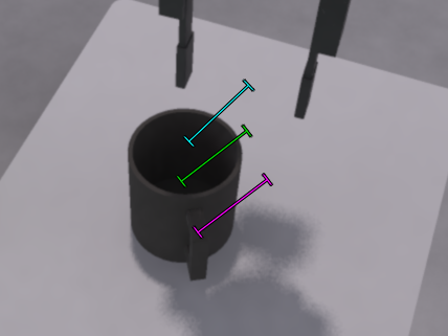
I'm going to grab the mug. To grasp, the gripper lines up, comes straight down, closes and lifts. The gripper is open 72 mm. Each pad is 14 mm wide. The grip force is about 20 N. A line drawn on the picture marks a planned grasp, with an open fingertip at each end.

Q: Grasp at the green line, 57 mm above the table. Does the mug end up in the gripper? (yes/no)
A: yes
